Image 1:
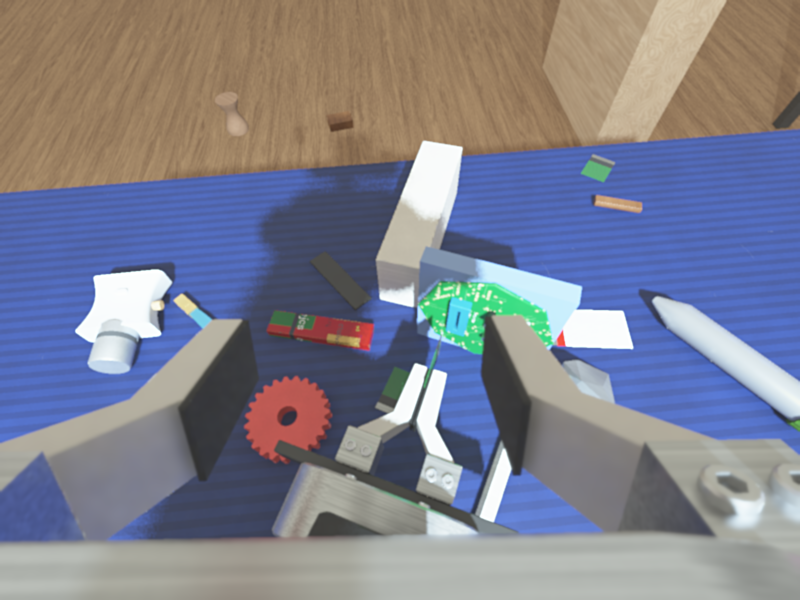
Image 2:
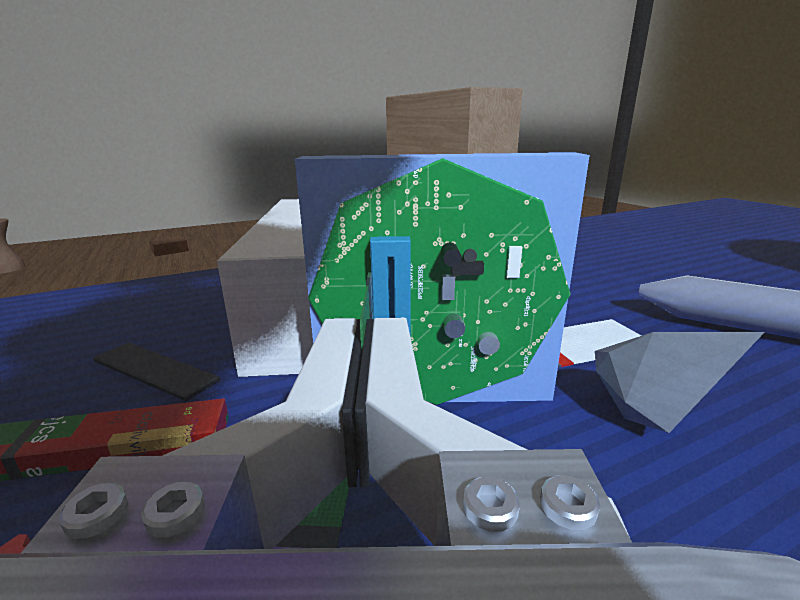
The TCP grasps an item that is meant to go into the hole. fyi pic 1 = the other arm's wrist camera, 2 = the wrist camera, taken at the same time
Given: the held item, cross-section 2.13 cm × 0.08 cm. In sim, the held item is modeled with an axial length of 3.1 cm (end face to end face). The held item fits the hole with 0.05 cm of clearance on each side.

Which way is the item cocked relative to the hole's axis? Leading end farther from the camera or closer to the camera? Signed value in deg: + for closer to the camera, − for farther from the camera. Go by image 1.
-2

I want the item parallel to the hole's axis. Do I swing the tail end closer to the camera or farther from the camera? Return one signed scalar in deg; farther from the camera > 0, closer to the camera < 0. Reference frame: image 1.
2

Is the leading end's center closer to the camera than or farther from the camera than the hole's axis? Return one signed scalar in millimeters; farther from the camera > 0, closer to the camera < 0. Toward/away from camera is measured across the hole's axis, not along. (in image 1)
-2

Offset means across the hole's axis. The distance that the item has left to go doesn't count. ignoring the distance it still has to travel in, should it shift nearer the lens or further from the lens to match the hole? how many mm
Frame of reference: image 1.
further from the lens, 2 mm
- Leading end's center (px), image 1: (440, 343)
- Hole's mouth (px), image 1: (457, 321)
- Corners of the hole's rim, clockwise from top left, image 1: (457, 311), (460, 312), (456, 330), (453, 329)
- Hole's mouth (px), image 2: (391, 292)
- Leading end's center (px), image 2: (371, 311)
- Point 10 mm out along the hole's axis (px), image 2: (391, 306)
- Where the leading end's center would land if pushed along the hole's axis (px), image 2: (374, 286)
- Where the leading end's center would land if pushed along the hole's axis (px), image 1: (449, 317)
